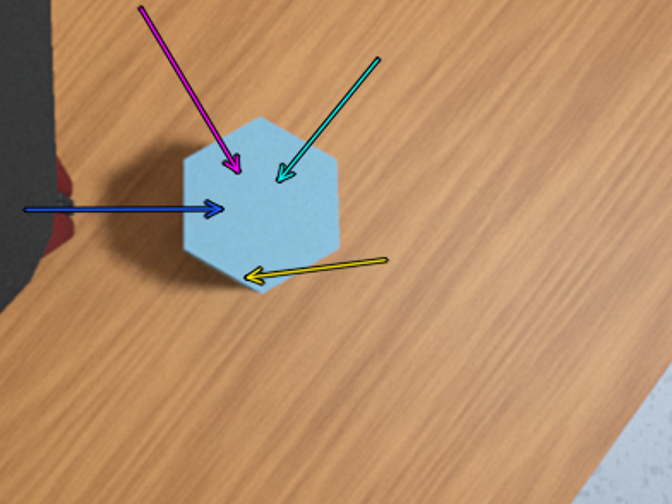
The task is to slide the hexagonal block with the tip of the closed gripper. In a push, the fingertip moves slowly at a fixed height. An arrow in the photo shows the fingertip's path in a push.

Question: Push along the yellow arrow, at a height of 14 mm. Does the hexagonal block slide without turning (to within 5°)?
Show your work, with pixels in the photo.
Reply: The push goes from (385, 260) to (247, 277).
In the photo, it goes mostly left.
The center of mass is at (254, 211).
The push's line passes below the center of mass.
Pushing left, below the center of mass, turns it clockwise.
Answer: No
